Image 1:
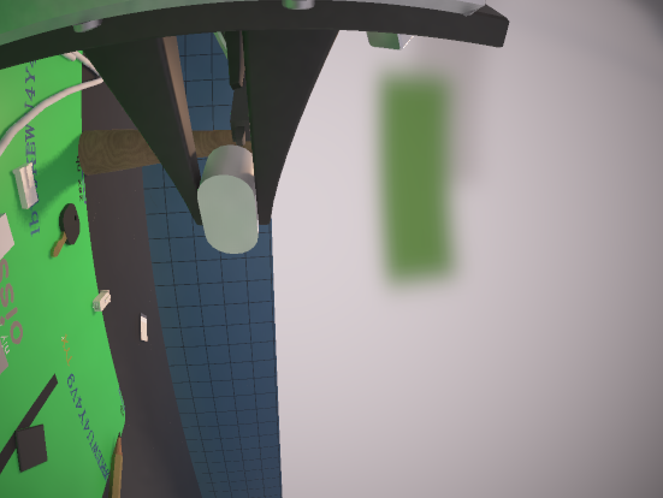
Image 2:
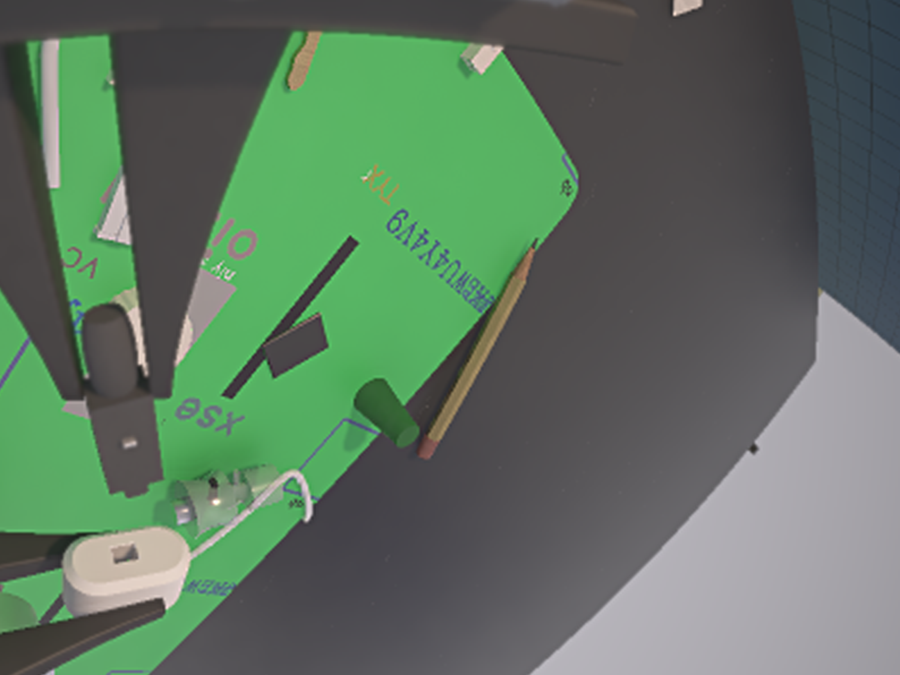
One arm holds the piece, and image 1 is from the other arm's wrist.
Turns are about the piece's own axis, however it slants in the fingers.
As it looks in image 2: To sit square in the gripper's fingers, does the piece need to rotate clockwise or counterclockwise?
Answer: clockwise

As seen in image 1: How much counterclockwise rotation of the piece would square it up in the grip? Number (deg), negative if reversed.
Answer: 18

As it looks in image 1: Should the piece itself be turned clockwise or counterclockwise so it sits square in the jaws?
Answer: counterclockwise
